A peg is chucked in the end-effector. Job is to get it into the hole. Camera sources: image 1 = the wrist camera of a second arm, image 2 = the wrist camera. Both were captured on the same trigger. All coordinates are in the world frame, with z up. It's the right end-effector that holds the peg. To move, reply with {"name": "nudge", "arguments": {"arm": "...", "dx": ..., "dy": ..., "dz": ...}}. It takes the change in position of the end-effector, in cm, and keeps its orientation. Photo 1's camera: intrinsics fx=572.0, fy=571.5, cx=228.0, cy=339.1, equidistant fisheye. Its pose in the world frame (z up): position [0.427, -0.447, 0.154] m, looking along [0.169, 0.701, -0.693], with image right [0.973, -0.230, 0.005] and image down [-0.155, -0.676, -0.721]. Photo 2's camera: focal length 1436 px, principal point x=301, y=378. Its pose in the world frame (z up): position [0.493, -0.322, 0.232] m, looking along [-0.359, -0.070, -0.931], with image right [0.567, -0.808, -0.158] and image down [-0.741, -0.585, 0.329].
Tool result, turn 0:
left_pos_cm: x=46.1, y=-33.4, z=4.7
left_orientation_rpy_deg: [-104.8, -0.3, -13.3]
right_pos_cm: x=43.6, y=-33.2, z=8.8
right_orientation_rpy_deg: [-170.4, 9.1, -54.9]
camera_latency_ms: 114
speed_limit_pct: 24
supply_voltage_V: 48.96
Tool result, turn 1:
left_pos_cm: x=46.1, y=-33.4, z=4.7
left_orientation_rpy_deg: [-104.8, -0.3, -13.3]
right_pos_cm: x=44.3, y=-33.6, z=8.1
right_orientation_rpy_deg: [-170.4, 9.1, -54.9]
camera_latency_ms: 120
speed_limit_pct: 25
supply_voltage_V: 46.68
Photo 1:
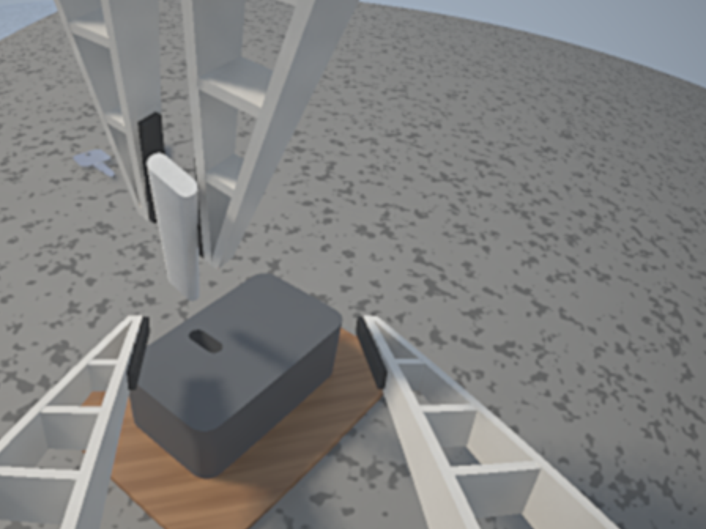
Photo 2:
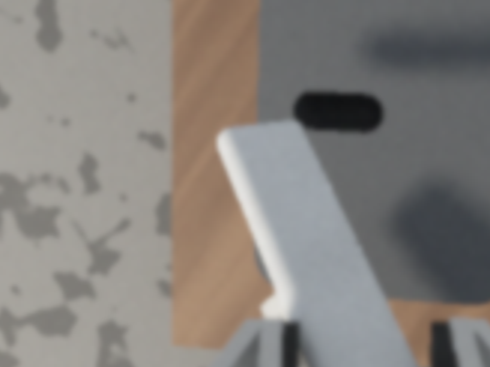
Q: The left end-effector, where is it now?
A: x=46.1, y=-33.4, z=4.7

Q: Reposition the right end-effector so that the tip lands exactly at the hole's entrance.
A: {"name": "nudge", "arguments": {"arm": "right", "dx": 0.5, "dy": -0.6, "dz": -1.8}}

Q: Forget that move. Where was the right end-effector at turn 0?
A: x=43.6, y=-33.2, z=8.8

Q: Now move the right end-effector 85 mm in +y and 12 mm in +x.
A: {"name": "nudge", "arguments": {"arm": "right", "dx": 1.2, "dy": 8.5, "dz": 0.0}}
